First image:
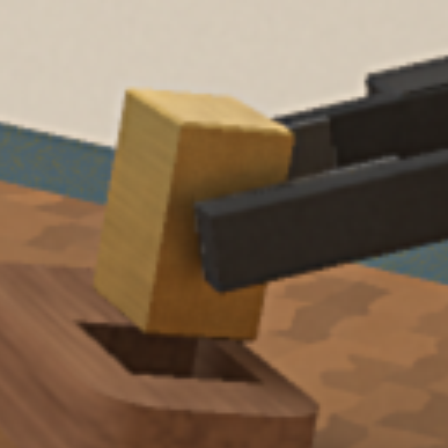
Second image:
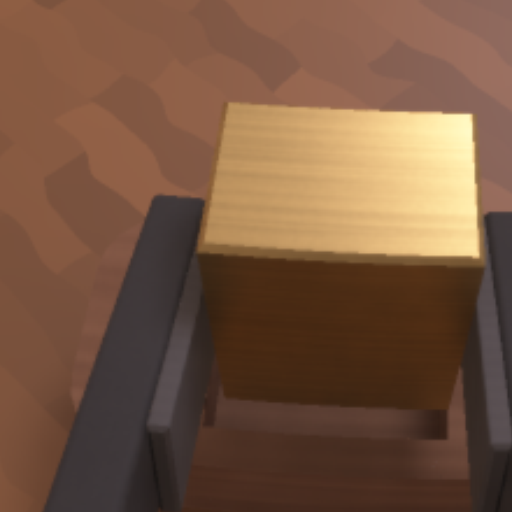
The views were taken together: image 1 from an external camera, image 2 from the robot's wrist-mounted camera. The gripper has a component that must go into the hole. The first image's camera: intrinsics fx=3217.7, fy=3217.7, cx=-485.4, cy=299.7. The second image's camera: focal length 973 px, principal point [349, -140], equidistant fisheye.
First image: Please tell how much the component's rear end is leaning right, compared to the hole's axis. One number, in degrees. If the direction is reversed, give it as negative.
0
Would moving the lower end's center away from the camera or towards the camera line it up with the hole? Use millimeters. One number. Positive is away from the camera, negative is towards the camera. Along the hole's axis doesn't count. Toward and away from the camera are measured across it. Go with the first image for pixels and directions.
-1.5
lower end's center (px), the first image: [172, 316]
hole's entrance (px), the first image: [166, 351]
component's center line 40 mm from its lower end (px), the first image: [208, 109]
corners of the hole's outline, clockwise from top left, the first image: [72, 321], [200, 330], [265, 384], [131, 374]
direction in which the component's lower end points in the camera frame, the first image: [-0.12, 0.96, 0.26]
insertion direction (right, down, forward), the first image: [-0.12, 0.96, 0.26]
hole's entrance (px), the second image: [329, 357]
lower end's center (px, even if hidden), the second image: [340, 341]
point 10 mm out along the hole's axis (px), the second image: [330, 327]
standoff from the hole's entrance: 6.5 mm
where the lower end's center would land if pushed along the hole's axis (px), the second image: [339, 360]
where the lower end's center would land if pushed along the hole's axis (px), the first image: [166, 349]
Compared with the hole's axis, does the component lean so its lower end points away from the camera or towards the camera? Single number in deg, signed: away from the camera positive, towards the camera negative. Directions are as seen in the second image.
0
